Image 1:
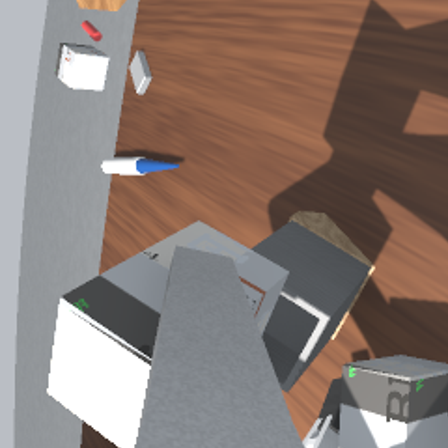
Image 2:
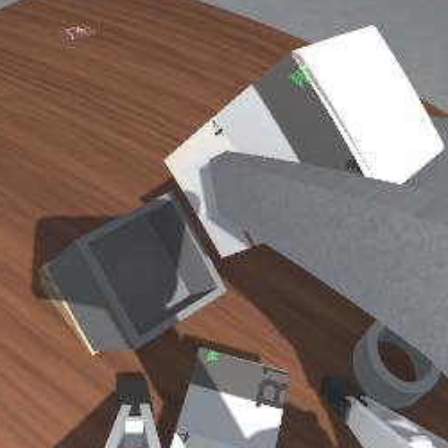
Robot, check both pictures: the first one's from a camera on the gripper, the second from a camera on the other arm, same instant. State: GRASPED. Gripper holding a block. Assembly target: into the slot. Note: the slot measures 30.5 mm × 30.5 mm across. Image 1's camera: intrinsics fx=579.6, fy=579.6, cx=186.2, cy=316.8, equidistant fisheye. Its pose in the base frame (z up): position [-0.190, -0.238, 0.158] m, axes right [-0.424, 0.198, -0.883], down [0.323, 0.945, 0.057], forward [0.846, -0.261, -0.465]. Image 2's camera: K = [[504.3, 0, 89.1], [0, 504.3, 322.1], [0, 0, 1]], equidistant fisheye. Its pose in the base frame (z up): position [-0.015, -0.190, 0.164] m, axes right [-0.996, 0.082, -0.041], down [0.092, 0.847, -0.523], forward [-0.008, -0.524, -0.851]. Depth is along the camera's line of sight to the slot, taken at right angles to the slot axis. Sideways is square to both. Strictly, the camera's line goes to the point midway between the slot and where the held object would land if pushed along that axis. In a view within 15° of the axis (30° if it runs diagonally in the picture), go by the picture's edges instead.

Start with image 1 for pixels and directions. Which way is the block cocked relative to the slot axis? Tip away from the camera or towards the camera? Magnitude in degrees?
0°
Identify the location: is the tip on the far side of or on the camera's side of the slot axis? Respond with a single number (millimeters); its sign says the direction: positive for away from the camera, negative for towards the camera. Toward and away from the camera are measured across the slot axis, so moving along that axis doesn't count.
-17.1
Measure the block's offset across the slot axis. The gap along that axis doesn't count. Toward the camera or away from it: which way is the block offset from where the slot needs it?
Toward
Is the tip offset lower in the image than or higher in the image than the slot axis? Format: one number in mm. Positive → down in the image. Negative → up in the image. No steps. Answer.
-16.6
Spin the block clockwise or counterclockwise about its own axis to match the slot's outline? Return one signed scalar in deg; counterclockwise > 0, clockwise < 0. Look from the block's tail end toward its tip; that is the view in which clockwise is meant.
-2
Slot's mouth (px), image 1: (263, 328)
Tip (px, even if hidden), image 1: (229, 286)
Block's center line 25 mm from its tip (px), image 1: (181, 323)
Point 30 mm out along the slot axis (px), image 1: (218, 371)
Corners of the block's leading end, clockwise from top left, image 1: (202, 223), (286, 271), (254, 347), (178, 300)
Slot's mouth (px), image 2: (156, 266)
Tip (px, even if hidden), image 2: (230, 187)
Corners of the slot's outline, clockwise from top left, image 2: (87, 243), (170, 200), (218, 287), (139, 337)
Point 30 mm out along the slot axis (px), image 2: (203, 245)
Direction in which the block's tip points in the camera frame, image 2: [-0.26, 0.06, 0.96]
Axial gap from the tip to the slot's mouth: 21.6 mm
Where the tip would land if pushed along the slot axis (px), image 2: (195, 207)
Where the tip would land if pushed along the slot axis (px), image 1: (262, 261)
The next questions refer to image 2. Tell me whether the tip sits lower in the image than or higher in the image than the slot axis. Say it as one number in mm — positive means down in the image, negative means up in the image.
-10.0
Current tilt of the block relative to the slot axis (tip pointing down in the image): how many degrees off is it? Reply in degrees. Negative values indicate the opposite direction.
0
